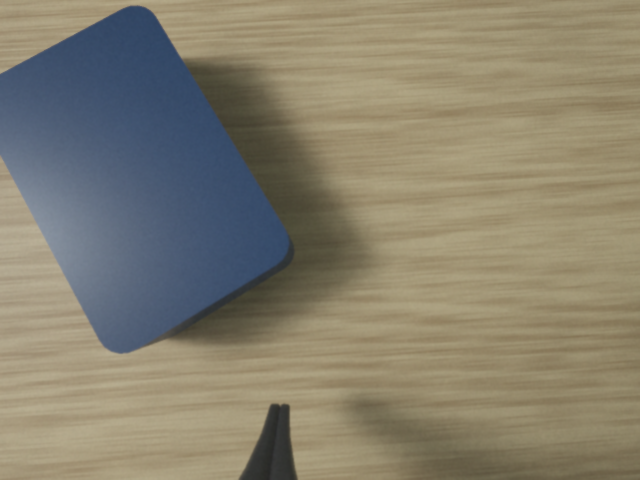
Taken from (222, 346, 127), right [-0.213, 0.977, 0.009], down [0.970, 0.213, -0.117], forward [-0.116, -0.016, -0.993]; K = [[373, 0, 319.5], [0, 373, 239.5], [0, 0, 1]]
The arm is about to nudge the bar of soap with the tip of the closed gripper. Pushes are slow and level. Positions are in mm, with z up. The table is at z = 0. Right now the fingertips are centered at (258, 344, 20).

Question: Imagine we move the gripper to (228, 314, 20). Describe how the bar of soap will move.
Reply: It slides along with almost no turn.

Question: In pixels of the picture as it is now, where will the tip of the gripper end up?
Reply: (201, 280)

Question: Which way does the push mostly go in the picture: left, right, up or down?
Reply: up

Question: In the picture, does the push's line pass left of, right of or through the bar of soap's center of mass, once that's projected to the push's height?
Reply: Through it

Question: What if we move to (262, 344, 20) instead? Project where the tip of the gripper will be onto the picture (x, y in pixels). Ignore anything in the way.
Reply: (277, 428)

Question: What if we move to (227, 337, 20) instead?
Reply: (282, 295)

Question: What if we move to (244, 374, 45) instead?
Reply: (424, 416)
